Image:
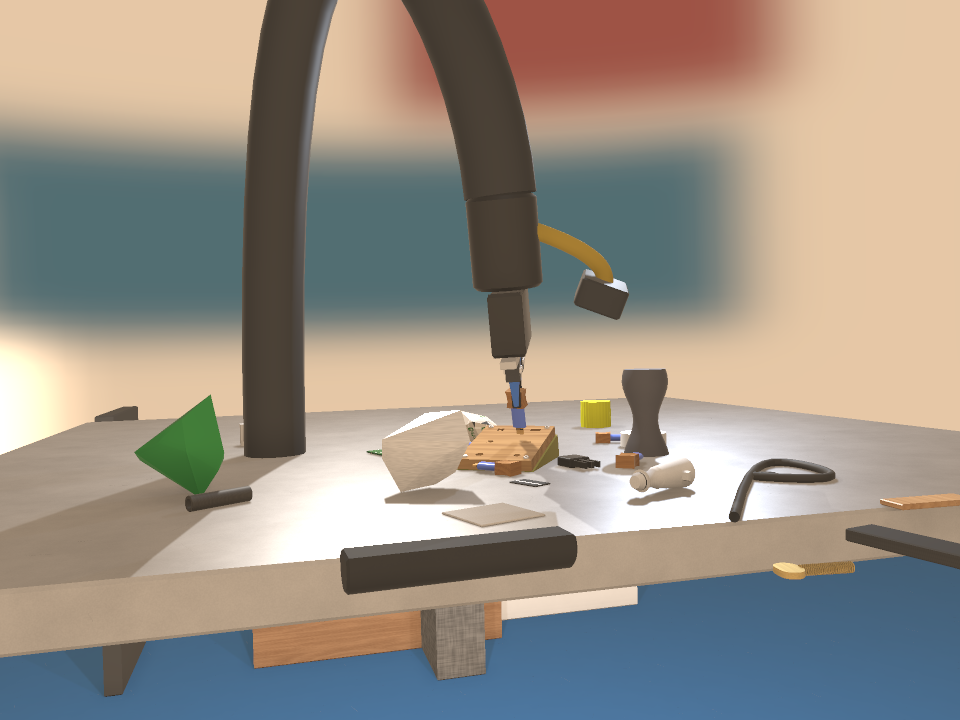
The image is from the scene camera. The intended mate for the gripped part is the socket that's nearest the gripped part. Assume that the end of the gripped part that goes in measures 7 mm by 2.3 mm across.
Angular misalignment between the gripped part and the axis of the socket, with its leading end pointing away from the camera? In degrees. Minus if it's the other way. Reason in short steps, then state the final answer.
If it were straight, the gripped part would be seen about 71° from end-on
It's seen about 68° from end-on
Its rear end leans 71 - 68 = 3° nearer to the camera, so its leading end points further from the camera
So: 3
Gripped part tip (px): (520, 433)
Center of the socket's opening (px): (526, 442)
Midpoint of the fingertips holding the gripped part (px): (517, 404)
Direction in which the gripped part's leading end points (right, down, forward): [0.12, 0.95, 0.28]
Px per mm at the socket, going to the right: 1.2
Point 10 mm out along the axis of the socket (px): (525, 430)
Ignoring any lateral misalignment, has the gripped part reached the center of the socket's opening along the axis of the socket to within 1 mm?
No
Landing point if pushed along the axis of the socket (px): (520, 438)
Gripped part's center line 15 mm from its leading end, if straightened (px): (518, 417)
